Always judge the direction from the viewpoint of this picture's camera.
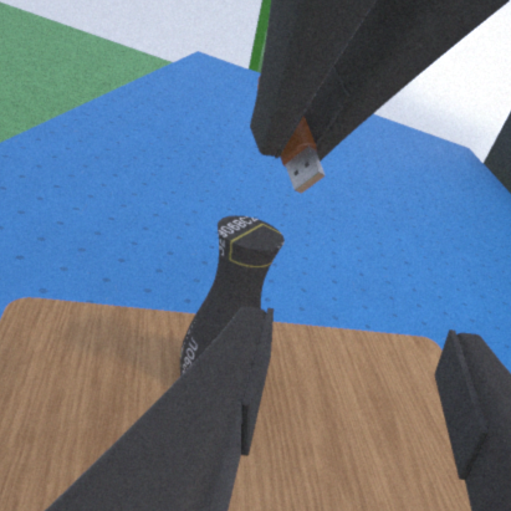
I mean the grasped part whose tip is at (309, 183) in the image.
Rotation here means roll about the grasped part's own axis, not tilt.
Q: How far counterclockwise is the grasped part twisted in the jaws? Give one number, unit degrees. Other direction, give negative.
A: -22.6

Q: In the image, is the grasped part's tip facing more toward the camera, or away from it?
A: toward
